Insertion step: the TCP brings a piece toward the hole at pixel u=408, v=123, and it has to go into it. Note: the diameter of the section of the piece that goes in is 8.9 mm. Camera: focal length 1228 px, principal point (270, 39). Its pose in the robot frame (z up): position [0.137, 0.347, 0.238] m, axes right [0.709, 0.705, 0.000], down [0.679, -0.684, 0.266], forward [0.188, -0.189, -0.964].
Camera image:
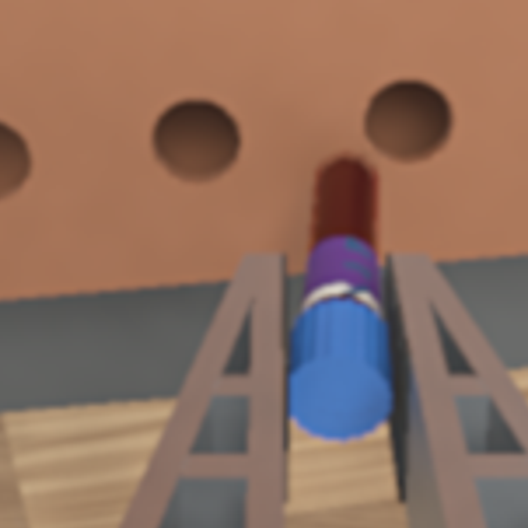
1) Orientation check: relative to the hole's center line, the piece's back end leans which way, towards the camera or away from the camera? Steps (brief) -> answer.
Tip at (346, 176)
30 mm back along its center line: (341, 303)
If it were straight, that would be at (362, 274)
The difference has a component of 25.7 px away from the camera
At about 7.88 px/mm, that's 25.7 / 7.88 = 3.3 mm
Its back end leans asin(3.3 / 30) = 6° that way, so its tip points towards the camera
Answer: away

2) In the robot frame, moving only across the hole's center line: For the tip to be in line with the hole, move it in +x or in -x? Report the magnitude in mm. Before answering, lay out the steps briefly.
Move right ≈ 10.0 mm, along [0.52, 0.85, 0.00]
Move away from the camera ≈ -4.8 mm, along [0.85, -0.52, 0.00]
x: 10.0 × 0.52 + -4.8 × 0.85 = 1.1 mm
Answer: +x, 1.1 mm

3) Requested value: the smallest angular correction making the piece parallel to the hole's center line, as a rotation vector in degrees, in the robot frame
[-8, -2, 0]

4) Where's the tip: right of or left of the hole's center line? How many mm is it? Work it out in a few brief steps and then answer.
Tip at (346, 176), hole at (408, 123)
Gap along the axis ≈ 2.3 mm
Pushed straight in, it lands at (345, 170)
Its miss has a component of 71.9 px left
Scale that way ≈ 7.18 px/mm
Offset = 71.9 / 7.18 = 10.0 mm
Answer: left, 10.0 mm

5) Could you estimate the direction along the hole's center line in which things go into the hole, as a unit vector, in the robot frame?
[0.00, 0.00, -1.00]

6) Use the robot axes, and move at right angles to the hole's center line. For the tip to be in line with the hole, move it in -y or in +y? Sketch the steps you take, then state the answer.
Move right ≈ 10.0 mm, along [0.52, 0.85, 0.00]
Move away from the camera ≈ -4.8 mm, along [0.85, -0.52, 0.00]
y: 10.0 × 0.85 + -4.8 × -0.52 = 11.0 mm
Answer: +y

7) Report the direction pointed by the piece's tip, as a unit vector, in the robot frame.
[-0.04, 0.15, -0.99]

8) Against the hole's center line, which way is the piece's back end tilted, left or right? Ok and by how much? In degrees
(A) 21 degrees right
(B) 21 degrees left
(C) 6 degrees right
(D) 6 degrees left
D

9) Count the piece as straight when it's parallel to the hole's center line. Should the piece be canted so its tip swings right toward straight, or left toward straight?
Left

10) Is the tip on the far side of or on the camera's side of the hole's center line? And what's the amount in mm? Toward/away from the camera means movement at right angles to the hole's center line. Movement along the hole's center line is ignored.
far side, 4.8 mm

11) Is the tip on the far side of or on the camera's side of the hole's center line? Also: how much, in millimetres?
far side, 4.8 mm
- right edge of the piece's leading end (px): (375, 171)
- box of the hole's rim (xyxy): [363, 80, 453, 164]
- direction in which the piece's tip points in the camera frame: [0.08, -0.39, 0.92]
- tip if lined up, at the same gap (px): (410, 128)
